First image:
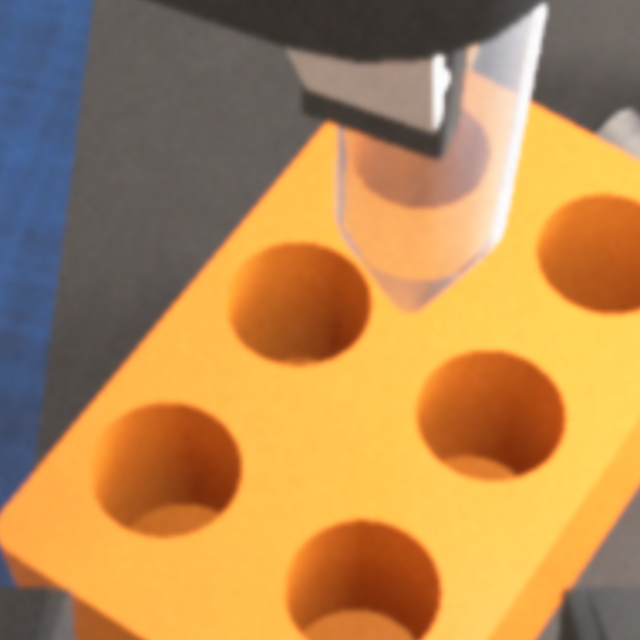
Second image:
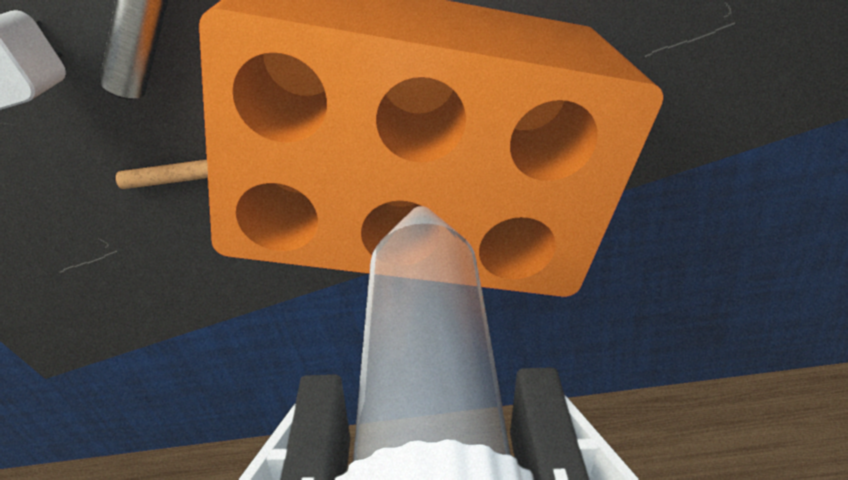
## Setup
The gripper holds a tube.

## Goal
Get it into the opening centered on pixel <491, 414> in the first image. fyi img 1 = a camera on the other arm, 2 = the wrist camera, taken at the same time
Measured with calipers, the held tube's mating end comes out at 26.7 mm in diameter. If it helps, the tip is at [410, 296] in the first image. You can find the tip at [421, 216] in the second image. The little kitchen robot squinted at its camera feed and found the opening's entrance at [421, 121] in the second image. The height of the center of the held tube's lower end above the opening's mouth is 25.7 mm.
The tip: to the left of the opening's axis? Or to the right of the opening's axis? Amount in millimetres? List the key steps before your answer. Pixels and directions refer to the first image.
Tip at [410, 296], opening at [491, 414]
Gap along the axis ≈ 25.7 mm
Pushed straight in, it lands at [401, 377]
Its miss has a component of 94.8 px to the left
Scale that way ≈ 5.42 px/mm
Offset = 94.8 / 5.42 = 17.5 mm
Final answer: left, 17.5 mm

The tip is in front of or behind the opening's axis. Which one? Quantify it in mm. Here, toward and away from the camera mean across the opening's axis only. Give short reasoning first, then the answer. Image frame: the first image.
The first image: tip at [410, 296], opening at [491, 414]
The second image: tip at [421, 216], opening at [421, 121]
Let g be the gap along the axis, d the offset away from the first image's camera, and s the offset to the right in the first image
s ≈ -17.5 mm
In the first image it looks 16.6 mm out along the axis: 0.51 g + 0.86 d + 0.05 s = 16.6
In the second image it looks -1.4 mm across the axis (right is positive): -0.98 d - 0.2 s = -1.4
Solving: g = 25.8 mm, d = 5.0 mm
Final answer: behind, 5.0 mm

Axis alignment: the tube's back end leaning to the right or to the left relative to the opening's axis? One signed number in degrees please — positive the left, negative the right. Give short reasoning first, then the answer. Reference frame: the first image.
Tip at [410, 296]
30 mm back along its center line: [422, 183]
If it were straight, that would be at [422, 183]
The difference has a component of 0.0 px to the right
At about 6.54 px/mm, that's 0.0 / 6.54 = 0.0 mm
Its back end leans asin(0.0 / 30) = 0° that way
Final answer: 0

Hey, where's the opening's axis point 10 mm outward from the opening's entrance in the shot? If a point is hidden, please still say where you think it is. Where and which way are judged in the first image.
[497, 385]

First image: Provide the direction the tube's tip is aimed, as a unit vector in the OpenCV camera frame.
[-0.01, 0.36, 0.93]

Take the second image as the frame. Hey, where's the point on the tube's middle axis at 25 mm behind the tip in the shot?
[423, 270]

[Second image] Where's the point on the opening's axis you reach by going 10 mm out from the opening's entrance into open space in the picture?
[421, 135]

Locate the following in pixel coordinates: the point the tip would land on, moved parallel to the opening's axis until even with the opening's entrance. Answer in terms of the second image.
[419, 173]

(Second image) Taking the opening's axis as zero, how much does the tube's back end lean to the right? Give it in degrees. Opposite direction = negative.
0
